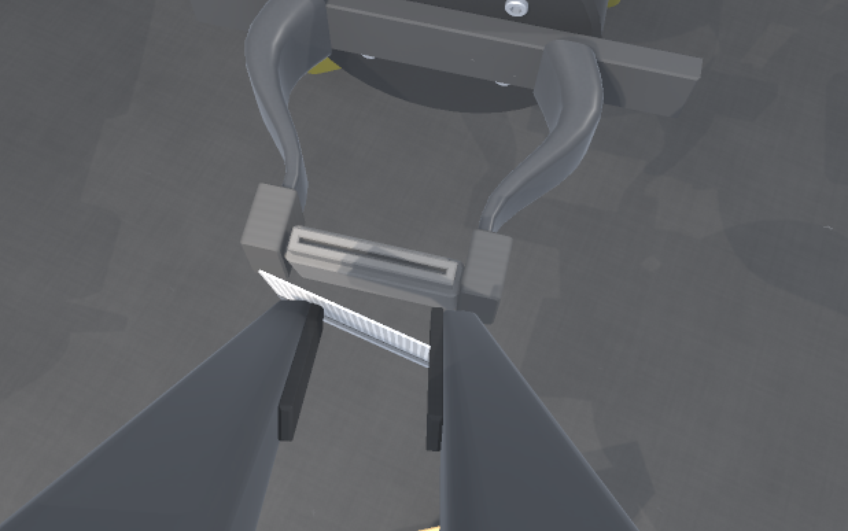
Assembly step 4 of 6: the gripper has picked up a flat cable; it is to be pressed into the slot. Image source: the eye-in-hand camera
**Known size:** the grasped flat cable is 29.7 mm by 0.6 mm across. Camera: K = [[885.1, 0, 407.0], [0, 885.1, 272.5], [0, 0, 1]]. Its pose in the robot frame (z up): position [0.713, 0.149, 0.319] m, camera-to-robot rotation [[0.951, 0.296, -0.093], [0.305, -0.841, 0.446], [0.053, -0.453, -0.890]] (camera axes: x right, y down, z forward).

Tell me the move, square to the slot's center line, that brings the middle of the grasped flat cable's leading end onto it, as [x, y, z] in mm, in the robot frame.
[-3.7, 16.0, 4.9]
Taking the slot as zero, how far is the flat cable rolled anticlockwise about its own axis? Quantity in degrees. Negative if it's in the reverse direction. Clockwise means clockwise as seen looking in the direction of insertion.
-11
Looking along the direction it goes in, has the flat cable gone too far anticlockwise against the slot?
No
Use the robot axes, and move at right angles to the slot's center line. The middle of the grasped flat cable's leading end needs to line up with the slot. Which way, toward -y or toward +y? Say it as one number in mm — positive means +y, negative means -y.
16.0
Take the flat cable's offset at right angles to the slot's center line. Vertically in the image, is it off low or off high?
Low
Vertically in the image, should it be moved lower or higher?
Higher
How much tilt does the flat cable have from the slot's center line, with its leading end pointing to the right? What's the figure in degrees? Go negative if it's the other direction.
-2
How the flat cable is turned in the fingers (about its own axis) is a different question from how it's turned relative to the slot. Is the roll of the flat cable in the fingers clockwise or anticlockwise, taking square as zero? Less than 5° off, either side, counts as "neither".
clockwise
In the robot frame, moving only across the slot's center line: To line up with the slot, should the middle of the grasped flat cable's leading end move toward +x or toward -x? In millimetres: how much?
3.7 mm -x
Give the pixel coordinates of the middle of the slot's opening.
(371,255)
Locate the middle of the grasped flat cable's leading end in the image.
(358,334)
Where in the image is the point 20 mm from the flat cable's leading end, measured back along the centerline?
(351,319)
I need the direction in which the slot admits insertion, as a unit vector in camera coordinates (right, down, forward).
[0.04, 0.19, 0.98]
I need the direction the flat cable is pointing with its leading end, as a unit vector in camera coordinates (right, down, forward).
[0.00, 0.19, 0.98]
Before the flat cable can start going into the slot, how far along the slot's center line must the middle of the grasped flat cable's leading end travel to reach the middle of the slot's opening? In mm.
Hard to tell when looking along the axis: about 1 to 19 mm. A side view would help.
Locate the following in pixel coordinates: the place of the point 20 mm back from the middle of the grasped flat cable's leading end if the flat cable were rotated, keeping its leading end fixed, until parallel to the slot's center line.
(346,320)
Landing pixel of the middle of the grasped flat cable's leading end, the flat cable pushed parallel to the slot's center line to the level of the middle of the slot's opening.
(362,340)
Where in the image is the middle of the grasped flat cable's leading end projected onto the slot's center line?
(367,244)
